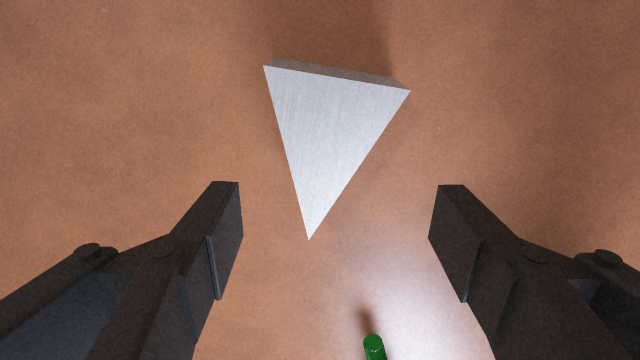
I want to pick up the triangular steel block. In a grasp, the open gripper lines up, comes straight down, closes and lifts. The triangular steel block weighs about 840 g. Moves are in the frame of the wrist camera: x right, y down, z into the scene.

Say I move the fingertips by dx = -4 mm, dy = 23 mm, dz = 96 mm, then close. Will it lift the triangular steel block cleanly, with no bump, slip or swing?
No
